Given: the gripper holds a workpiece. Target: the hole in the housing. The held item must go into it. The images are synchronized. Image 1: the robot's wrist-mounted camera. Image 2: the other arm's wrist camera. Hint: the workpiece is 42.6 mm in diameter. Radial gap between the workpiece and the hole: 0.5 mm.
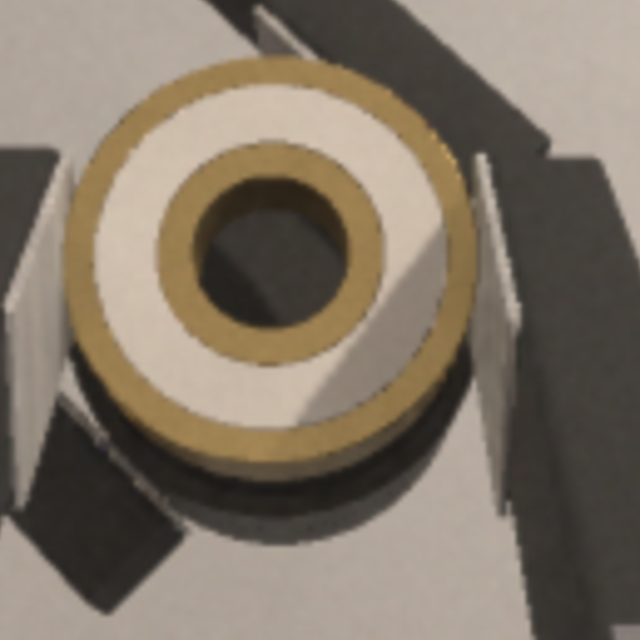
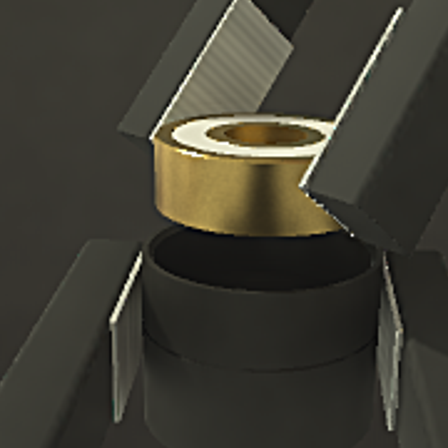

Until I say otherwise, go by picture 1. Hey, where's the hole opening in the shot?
(275, 300)
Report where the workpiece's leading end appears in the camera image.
(273, 281)
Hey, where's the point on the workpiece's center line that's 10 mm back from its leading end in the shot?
(271, 259)
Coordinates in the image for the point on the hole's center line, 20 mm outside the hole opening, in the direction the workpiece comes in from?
(271, 258)
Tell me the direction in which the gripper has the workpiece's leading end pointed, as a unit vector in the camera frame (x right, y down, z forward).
[0.00, 0.34, 0.94]
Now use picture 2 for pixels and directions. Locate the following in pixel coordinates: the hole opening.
(263, 247)
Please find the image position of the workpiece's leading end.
(264, 201)
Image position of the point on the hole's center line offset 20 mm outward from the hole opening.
(265, 150)
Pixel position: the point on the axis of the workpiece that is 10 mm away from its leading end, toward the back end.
(265, 152)
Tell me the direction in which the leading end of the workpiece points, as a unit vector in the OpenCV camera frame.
[-0.04, 0.96, 0.29]
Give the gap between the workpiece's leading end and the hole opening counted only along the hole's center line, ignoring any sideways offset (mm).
9.7 mm
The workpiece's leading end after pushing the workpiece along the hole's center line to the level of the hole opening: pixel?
(263, 247)
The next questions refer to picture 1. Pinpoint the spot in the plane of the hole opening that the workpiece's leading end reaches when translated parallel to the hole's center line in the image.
(275, 300)
